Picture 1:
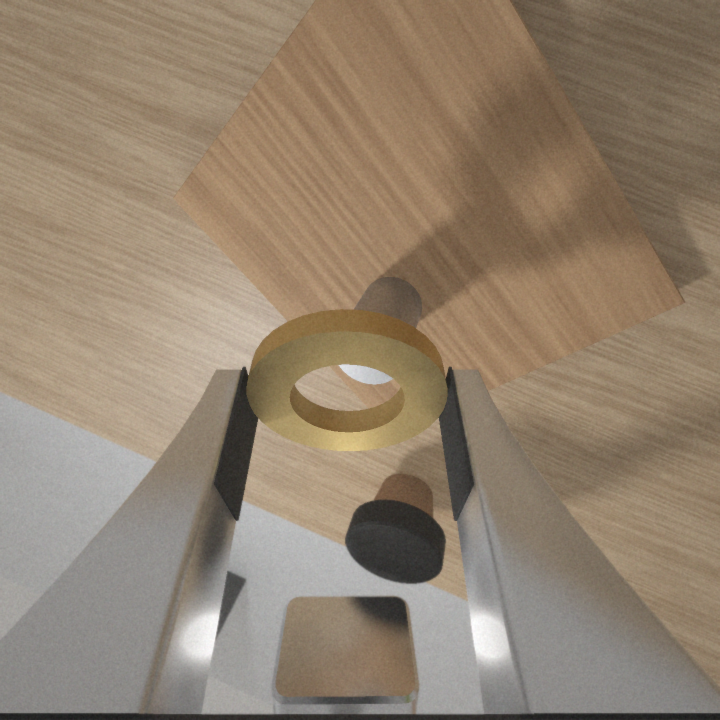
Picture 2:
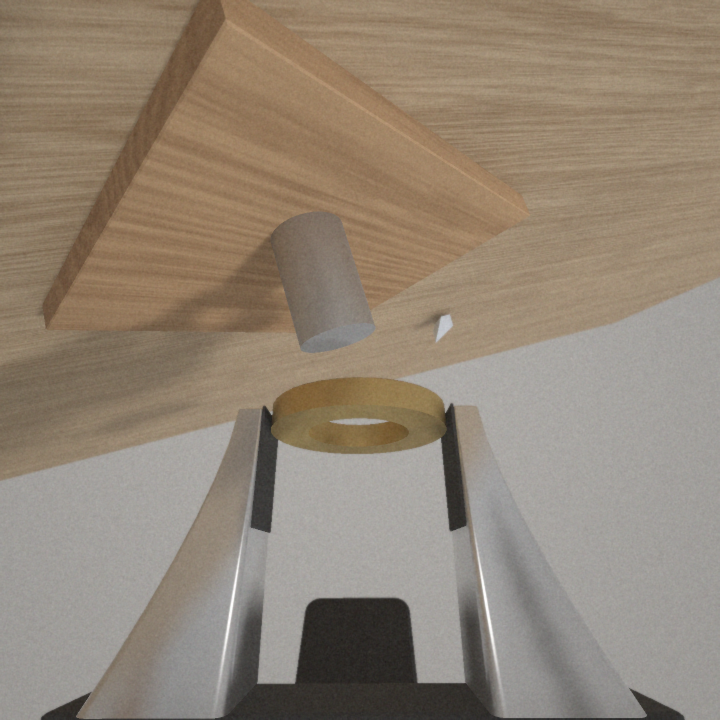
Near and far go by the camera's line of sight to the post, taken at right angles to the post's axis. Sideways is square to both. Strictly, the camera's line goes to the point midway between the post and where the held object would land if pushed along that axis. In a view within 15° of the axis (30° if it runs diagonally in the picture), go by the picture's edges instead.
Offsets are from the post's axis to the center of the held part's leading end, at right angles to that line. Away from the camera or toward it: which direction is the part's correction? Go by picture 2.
Toward the camera.
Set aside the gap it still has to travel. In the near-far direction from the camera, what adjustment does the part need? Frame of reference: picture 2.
Move it nearer the camera.
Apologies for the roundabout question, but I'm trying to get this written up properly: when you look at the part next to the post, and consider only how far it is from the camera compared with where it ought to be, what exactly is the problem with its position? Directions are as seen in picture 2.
It's too far from the camera
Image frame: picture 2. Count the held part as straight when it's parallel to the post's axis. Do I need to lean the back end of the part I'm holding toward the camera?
No.
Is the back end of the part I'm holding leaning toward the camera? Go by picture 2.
Yes.
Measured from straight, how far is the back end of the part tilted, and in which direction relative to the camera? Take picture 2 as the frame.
15°, toward the camera
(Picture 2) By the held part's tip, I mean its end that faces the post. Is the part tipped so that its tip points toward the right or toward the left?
Its tip points toward the right.
